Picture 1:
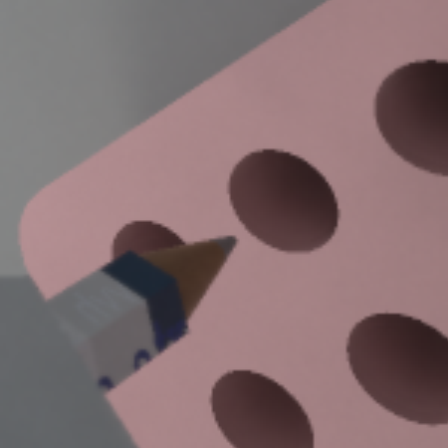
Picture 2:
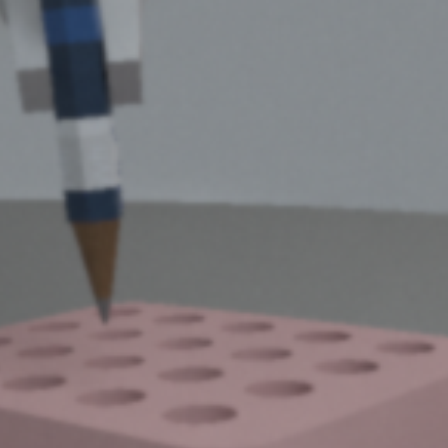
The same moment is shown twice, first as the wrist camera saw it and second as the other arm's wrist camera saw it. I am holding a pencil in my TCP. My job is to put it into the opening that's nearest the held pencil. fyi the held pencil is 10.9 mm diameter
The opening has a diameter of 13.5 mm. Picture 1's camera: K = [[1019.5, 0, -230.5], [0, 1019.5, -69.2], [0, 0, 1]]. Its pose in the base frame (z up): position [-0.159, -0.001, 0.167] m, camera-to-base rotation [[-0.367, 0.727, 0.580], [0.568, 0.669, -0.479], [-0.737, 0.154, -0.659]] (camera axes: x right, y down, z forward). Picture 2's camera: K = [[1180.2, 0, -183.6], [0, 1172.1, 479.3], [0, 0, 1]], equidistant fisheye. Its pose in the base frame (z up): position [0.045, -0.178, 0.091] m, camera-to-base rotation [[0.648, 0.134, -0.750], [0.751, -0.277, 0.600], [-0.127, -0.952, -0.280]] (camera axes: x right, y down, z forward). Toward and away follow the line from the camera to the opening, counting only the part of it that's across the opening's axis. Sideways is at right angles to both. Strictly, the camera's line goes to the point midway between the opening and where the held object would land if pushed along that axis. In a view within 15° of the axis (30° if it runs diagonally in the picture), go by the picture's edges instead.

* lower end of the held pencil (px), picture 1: (232, 240)
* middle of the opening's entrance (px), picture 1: (281, 201)
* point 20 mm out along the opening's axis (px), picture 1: (210, 258)
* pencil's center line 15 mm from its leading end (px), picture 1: (165, 285)
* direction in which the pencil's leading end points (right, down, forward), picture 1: [0.77, -0.14, 0.62]
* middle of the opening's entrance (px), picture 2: (111, 397)
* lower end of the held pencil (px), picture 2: (105, 323)
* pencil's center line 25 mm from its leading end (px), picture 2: (92, 189)
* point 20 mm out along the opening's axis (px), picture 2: (103, 292)
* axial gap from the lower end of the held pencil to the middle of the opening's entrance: 14.2 mm
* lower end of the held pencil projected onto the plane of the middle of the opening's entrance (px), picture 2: (110, 397)
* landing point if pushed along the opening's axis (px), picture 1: (281, 200)
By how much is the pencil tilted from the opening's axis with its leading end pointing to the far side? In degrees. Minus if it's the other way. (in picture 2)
3
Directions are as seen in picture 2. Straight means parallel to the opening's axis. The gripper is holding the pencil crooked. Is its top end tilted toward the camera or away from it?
toward
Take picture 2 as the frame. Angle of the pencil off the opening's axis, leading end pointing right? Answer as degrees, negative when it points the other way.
1
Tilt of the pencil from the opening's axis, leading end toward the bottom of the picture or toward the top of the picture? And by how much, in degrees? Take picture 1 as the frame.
3° down
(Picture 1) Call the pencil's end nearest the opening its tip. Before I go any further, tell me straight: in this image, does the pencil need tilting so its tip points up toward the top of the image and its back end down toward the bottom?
Yes
